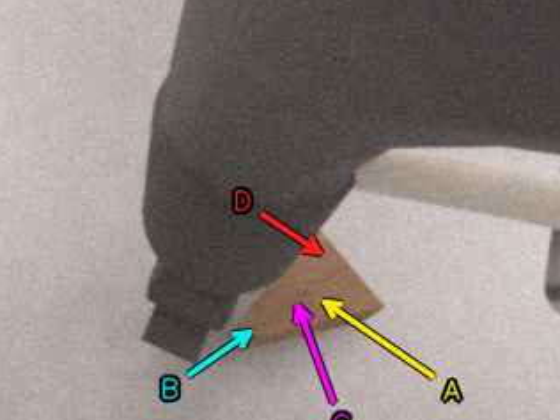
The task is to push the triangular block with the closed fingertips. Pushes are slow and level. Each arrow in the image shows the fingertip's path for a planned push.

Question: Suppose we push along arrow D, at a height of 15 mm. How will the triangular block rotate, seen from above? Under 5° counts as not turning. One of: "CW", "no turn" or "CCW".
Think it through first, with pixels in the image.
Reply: The push goes from (262, 214) to (319, 252).
In the image, it goes mostly right.
The center of mass is at (301, 295).
The push's line passes above the center of mass.
Pushing right, above the center of mass, turns it clockwise.
Answer: CW
